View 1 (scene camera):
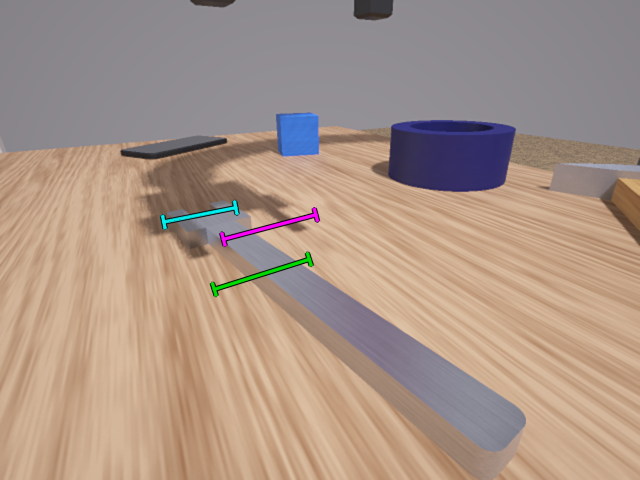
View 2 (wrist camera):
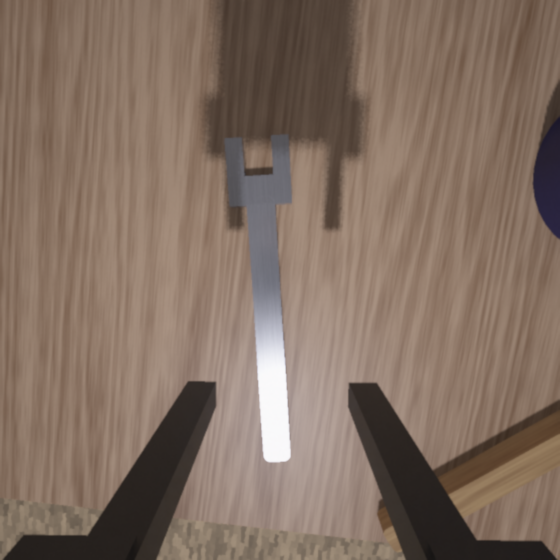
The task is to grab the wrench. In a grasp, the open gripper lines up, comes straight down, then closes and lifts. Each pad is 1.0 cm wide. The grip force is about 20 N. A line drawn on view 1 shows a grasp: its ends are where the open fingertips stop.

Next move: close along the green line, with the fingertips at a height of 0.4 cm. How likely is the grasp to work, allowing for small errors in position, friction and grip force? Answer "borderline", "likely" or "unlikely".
likely
